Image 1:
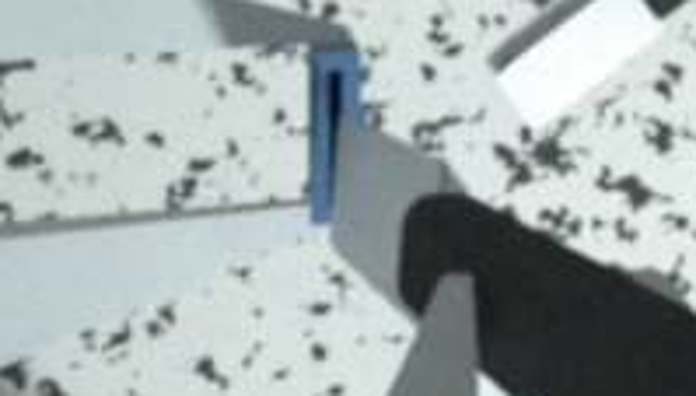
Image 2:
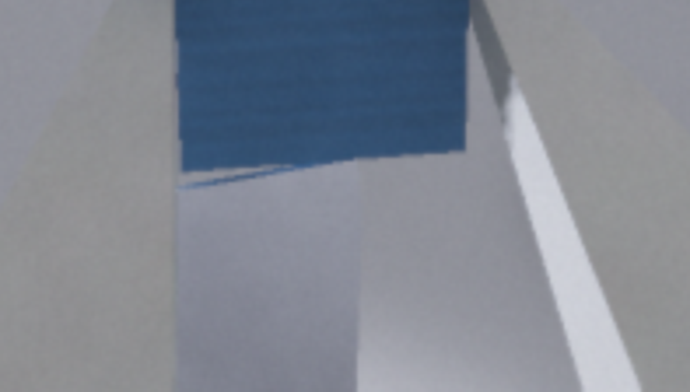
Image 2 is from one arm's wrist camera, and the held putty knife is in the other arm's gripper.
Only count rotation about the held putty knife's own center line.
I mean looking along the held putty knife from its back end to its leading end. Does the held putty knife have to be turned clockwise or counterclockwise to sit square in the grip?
Counterclockwise

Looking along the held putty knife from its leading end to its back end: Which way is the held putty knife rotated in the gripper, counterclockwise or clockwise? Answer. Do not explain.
Counterclockwise
